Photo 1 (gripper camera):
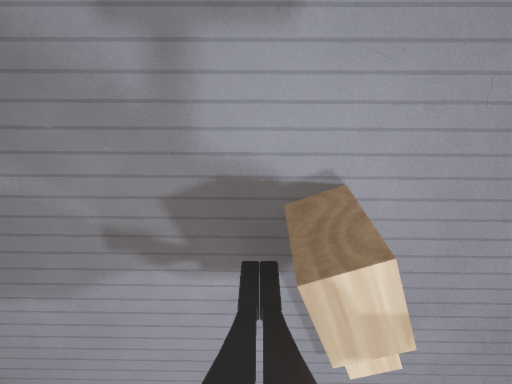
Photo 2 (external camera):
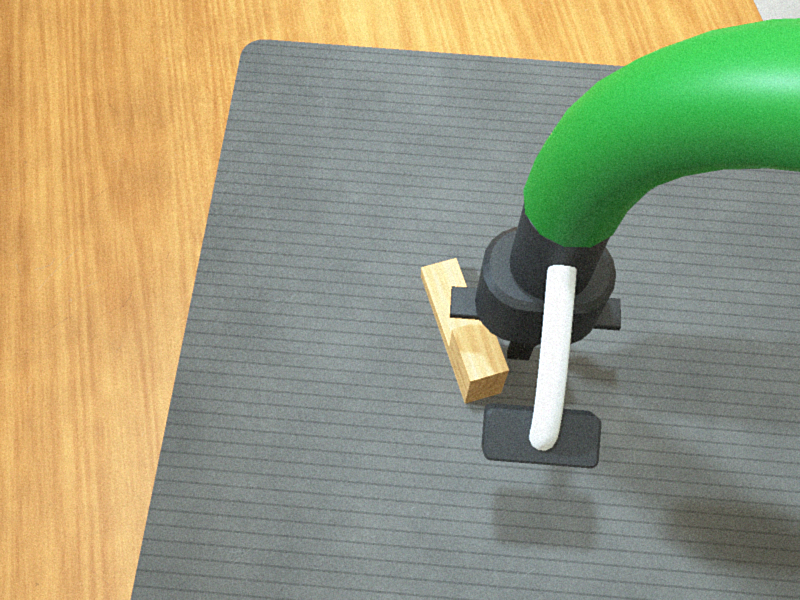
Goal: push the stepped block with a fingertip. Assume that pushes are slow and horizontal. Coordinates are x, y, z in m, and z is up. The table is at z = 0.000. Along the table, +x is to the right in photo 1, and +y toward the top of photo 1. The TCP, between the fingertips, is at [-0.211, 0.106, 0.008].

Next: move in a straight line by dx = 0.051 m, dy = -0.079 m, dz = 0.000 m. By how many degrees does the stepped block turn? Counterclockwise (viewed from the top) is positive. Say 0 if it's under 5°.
0

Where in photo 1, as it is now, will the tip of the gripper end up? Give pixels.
[354, 383]

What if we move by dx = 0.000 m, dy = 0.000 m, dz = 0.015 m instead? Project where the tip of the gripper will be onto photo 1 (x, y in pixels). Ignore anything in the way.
[259, 294]
